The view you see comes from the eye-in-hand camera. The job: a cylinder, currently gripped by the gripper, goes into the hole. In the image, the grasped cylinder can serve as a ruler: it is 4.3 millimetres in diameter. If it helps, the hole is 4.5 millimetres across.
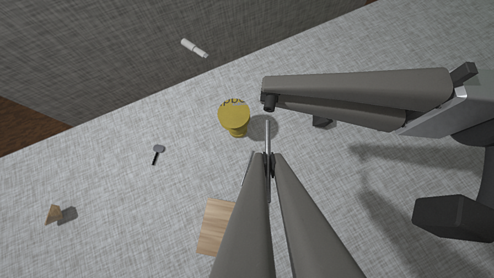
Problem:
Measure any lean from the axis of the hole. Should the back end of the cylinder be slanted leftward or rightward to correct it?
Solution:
It should be slanted leftward.
